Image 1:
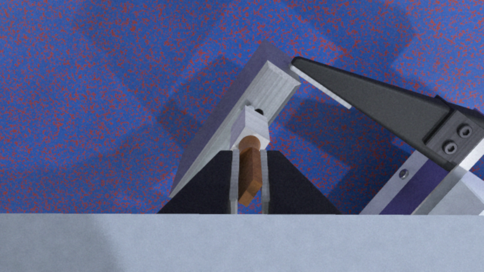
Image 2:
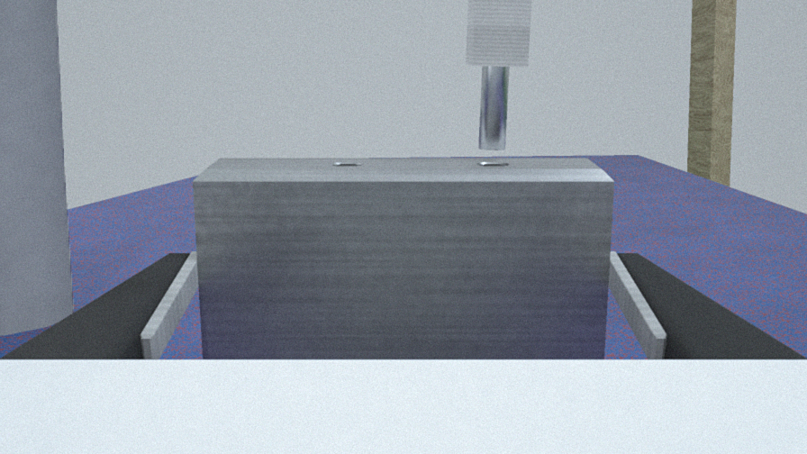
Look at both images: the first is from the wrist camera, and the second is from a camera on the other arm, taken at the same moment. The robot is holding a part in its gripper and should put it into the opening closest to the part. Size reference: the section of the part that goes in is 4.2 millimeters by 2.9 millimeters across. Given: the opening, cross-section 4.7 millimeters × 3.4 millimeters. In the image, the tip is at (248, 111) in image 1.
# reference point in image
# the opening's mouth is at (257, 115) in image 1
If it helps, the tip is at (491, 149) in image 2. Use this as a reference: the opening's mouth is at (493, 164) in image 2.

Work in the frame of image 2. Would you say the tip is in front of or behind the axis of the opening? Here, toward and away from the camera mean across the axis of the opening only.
Behind
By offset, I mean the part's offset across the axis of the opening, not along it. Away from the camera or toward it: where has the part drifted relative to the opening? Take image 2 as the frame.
Away from it
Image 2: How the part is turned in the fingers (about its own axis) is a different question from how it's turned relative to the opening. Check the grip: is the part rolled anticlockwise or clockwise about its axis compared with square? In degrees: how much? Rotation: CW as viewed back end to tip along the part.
Clockwise, 31.7°
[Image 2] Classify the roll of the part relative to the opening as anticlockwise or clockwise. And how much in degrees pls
Anticlockwise, 3.3°
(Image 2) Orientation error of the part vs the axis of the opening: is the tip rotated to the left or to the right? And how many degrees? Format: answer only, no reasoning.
Left, 1.5°
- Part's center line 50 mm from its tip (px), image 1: (249, 167)
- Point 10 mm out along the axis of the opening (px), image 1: (257, 125)
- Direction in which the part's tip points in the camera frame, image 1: [0.01, -0.32, 0.95]
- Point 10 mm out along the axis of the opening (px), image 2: (494, 98)
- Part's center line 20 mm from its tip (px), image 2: (498, 17)
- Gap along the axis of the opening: 1.8 mm
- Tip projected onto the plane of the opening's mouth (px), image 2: (491, 160)
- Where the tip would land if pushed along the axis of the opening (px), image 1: (248, 109)
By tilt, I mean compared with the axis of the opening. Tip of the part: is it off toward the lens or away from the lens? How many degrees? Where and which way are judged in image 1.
Away from the lens, 1.6°
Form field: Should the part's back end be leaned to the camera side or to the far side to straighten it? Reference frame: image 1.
The back end should be leaned 1.6° to the far side.
